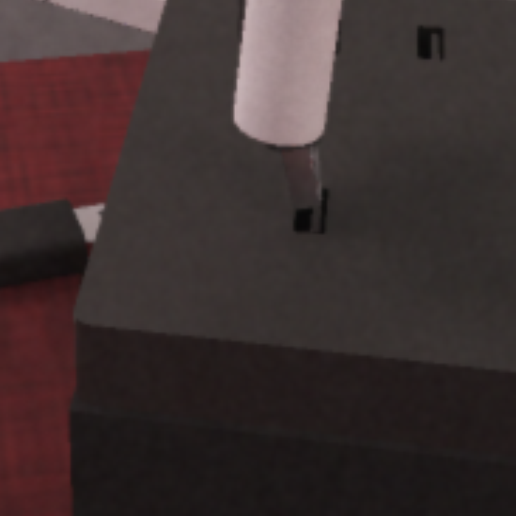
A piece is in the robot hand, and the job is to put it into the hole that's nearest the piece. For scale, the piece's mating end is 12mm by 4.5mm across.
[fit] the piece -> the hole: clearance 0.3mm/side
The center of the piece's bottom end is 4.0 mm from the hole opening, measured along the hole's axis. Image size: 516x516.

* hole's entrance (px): [310, 209]
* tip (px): [307, 187]
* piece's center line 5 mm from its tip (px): [301, 159]
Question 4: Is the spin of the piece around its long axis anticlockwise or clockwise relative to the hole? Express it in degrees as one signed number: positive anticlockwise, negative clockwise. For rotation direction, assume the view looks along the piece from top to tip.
5
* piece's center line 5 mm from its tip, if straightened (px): [307, 159]
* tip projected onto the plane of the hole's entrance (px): [306, 208]
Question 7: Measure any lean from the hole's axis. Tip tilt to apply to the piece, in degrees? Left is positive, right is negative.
+11°
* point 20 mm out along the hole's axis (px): [313, 99]
